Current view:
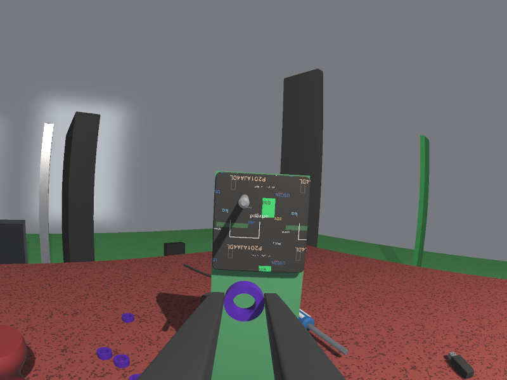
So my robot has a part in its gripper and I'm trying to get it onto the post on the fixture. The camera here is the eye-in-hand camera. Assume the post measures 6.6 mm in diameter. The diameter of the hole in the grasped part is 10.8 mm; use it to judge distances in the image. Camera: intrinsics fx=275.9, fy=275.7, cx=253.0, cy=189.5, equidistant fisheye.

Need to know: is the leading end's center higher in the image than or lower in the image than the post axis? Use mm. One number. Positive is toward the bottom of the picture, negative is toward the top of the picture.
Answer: 43.9
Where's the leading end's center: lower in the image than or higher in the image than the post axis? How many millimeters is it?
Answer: 43.9 mm lower
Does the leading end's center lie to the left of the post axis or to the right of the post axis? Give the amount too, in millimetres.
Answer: 0.3 mm right
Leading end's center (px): (244, 298)
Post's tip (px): (243, 202)
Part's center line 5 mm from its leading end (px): (244, 302)
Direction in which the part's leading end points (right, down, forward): [-0.02, -0.01, 1.00]
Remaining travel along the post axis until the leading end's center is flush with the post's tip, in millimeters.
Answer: Can't tell exactly from nearly end-on: roughly 25 to 42 mm. A side view would settle it.
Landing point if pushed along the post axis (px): (244, 273)
